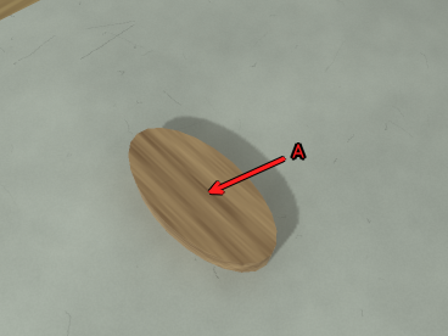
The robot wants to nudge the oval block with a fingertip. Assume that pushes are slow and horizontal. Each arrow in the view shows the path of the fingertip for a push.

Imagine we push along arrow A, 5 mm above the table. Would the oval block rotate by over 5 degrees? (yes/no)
no
